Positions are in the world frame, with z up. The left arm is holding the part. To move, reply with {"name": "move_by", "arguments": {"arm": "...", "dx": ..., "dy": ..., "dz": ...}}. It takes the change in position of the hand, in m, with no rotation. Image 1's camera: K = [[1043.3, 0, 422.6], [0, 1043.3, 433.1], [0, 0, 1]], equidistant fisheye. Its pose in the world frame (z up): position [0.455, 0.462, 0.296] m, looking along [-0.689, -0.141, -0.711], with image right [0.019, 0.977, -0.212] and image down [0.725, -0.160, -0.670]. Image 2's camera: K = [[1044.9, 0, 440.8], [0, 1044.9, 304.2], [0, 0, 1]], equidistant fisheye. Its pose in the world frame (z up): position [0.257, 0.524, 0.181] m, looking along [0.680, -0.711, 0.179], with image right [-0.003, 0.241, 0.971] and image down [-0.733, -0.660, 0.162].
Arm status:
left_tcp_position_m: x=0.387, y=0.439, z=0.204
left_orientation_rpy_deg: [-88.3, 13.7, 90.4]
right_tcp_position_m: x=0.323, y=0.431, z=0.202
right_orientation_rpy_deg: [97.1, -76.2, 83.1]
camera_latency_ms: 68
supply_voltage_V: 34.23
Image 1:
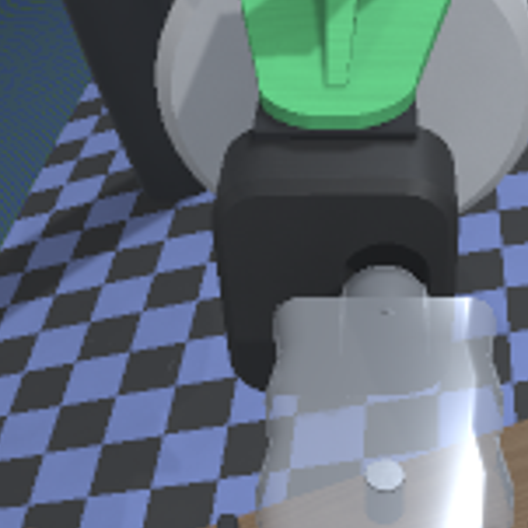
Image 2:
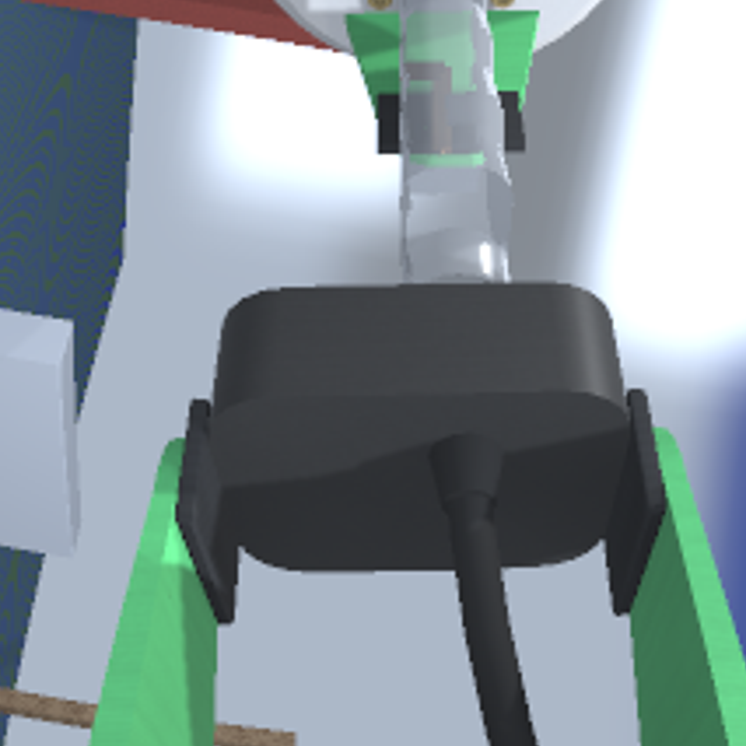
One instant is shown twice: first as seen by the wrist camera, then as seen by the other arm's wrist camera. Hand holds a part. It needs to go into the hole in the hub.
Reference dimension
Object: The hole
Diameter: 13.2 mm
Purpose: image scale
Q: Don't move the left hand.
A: {"name": "move_by", "arguments": {"arm": "left", "dx": 0.000, "dy": 0.000, "dz": 0.000}}
